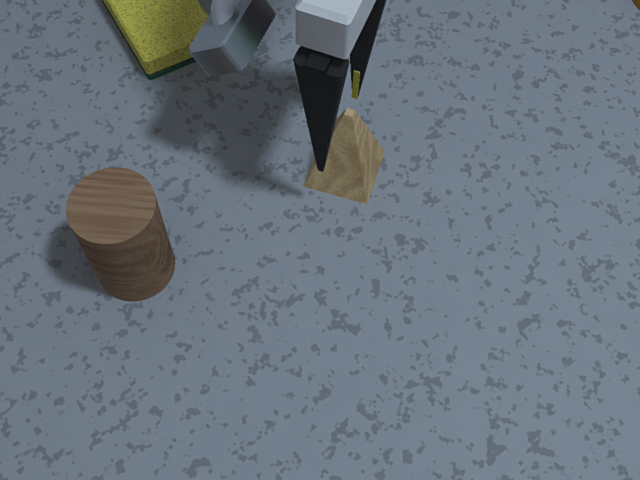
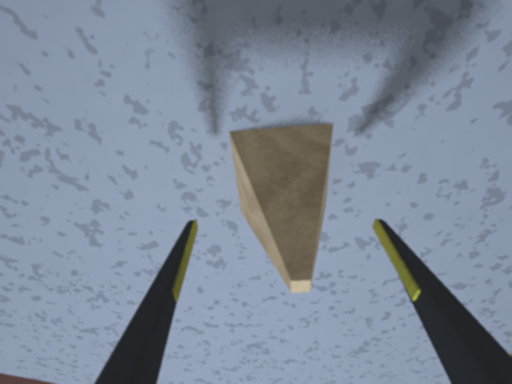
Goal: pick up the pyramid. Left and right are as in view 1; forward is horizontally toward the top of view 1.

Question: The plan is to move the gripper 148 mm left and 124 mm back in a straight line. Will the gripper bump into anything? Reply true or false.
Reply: true
